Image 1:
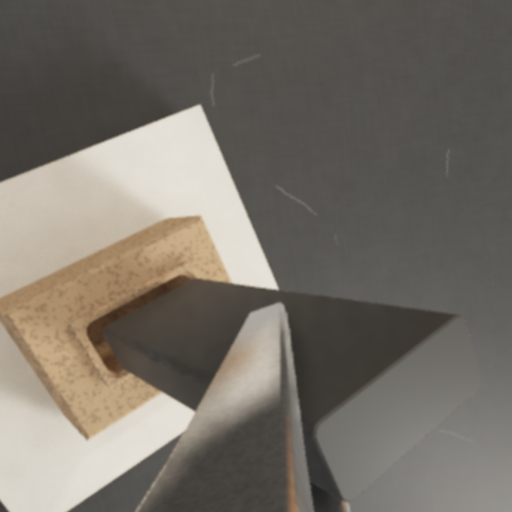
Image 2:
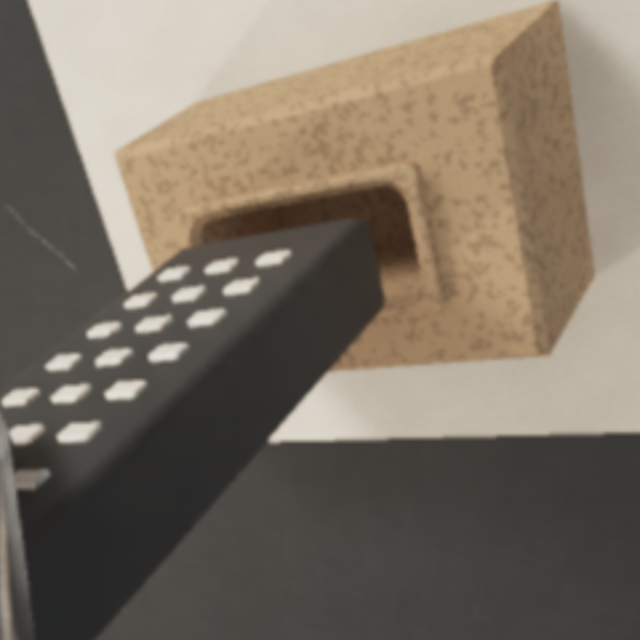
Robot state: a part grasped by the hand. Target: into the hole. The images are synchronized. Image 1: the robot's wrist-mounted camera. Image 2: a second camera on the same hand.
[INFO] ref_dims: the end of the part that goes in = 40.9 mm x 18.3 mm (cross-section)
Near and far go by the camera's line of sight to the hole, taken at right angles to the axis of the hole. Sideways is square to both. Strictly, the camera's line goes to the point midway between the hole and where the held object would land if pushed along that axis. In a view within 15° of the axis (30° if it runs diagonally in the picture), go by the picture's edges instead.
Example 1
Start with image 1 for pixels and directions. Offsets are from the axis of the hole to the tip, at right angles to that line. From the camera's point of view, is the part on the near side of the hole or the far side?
The far side.

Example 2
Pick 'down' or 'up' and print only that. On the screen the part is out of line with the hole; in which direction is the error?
up
